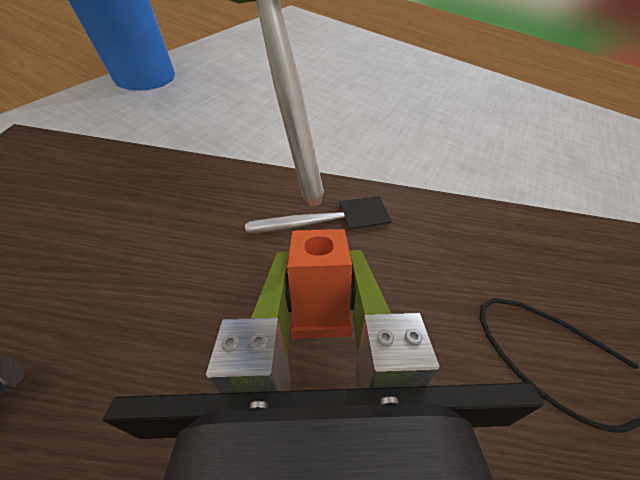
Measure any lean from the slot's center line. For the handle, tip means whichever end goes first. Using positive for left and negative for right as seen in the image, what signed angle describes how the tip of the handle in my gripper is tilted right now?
-10°
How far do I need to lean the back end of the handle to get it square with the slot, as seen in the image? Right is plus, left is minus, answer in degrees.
10°
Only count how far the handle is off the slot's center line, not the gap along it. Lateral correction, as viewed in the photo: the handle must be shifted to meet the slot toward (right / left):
Right
